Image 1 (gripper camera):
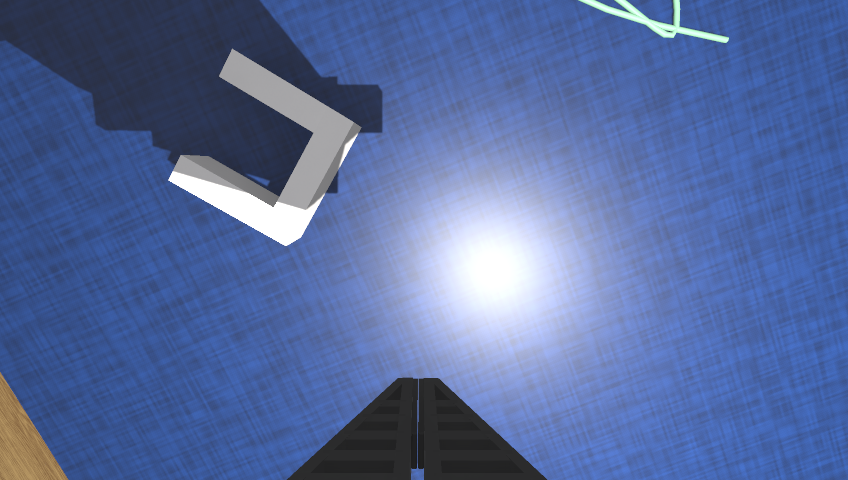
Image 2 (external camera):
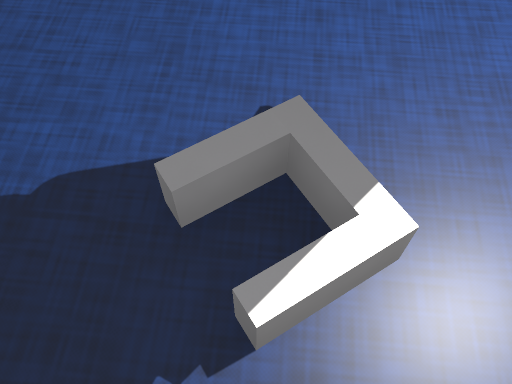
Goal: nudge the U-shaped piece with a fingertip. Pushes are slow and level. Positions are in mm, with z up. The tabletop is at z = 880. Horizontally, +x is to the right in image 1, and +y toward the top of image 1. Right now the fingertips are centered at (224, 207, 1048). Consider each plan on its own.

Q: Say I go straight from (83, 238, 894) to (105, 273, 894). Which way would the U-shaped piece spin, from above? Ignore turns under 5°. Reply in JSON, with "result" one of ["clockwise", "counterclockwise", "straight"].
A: {"result": "clockwise"}

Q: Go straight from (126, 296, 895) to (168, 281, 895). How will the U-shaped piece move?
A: It slides, and turns clockwise by about 10° (seen from above).

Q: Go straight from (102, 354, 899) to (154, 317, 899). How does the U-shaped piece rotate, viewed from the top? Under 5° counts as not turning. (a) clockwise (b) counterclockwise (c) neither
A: a
